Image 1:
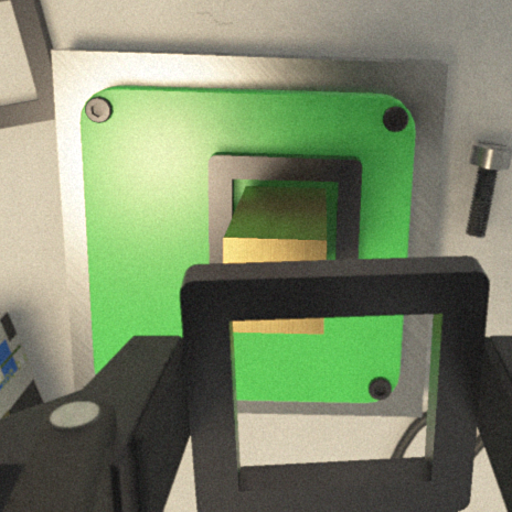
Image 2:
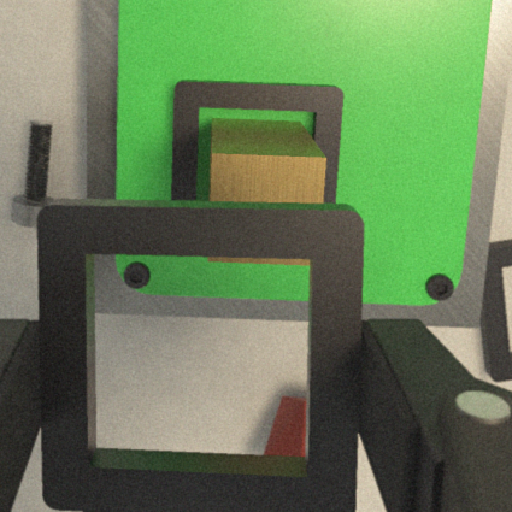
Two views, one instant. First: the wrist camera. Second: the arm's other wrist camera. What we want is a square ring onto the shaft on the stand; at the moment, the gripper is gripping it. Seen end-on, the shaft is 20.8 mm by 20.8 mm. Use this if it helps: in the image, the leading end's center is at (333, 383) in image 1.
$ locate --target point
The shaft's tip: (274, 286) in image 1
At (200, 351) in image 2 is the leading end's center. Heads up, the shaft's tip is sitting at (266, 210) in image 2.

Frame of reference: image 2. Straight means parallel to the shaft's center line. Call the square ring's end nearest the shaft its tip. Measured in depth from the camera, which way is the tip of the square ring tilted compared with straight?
Away from the camera

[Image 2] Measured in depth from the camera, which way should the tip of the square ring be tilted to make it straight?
Toward the camera

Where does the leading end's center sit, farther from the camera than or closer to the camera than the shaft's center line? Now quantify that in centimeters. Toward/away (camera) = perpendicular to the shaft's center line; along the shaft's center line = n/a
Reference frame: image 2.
0.39 cm farther

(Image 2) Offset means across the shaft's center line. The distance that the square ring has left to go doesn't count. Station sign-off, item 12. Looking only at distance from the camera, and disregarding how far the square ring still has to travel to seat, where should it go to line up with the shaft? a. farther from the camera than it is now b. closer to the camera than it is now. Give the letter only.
b

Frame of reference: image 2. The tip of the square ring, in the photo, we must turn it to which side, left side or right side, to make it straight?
left

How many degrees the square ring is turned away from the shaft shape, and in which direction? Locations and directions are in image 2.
2° counterclockwise

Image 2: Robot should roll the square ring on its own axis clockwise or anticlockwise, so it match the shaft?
clockwise
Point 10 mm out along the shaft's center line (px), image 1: (270, 307)
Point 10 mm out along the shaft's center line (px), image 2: (270, 226)
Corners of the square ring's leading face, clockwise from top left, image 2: (47, 197), (359, 203), (350, 502), (52, 488)
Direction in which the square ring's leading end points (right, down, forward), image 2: [0.08, -0.11, 0.99]
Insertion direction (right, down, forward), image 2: [0.02, -0.20, 0.98]
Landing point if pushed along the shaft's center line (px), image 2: (203, 236)
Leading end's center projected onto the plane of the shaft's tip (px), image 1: (330, 263)
